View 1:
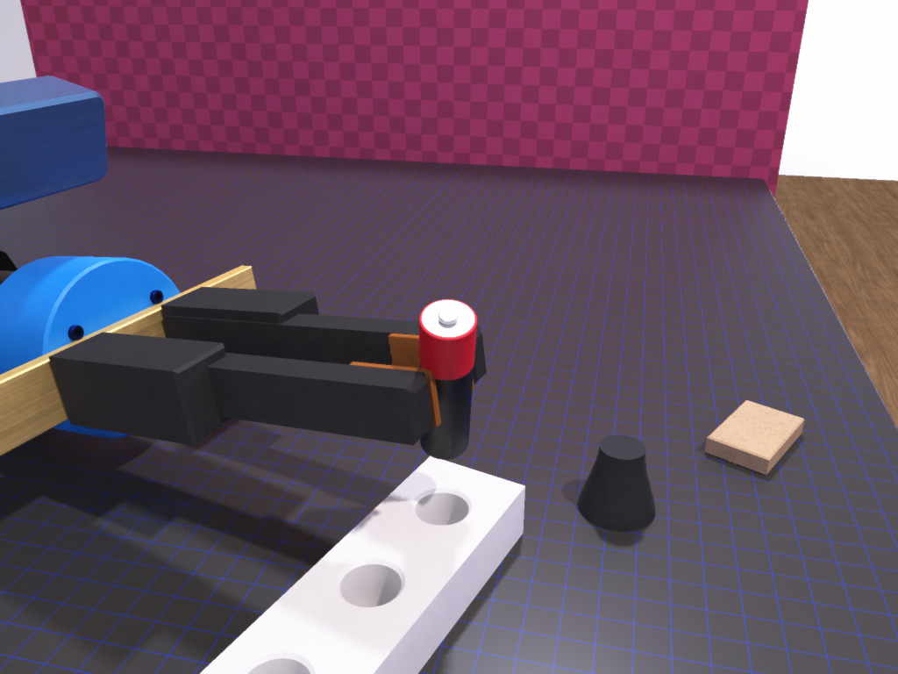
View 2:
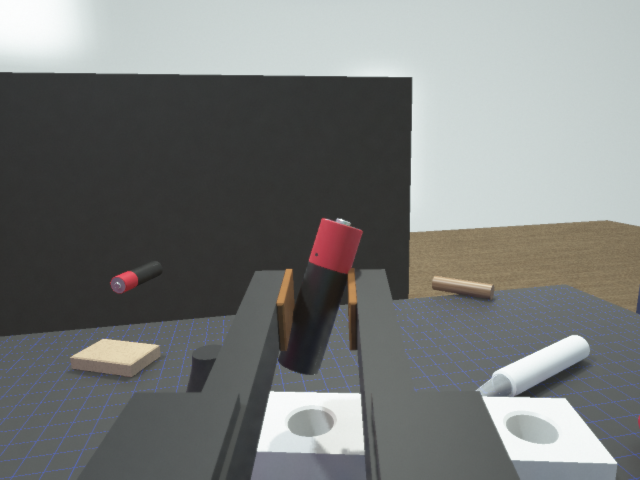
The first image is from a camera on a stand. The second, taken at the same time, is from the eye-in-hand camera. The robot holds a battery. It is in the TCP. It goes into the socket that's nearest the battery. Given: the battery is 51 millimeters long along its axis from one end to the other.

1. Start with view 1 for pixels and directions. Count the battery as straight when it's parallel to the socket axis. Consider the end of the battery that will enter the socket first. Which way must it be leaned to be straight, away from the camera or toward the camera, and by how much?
Toward the camera, 21°
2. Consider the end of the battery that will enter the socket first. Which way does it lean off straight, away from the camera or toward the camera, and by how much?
Away from the camera, 21°
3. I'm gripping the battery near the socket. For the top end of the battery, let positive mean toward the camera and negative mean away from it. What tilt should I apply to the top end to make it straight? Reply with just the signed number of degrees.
-21
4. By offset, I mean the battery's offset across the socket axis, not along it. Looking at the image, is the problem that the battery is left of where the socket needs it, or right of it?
It's right of it.
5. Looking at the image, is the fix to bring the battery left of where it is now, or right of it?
The fix is to bring it left.
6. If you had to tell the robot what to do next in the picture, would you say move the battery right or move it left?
I'd say move it left.
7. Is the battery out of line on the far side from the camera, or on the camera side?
On the far side from the camera, 3.6 mm.
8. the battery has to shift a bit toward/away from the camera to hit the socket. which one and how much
toward, 3.6 mm
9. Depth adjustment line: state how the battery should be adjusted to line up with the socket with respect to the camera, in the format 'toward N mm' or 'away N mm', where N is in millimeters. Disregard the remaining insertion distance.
toward 3.6 mm
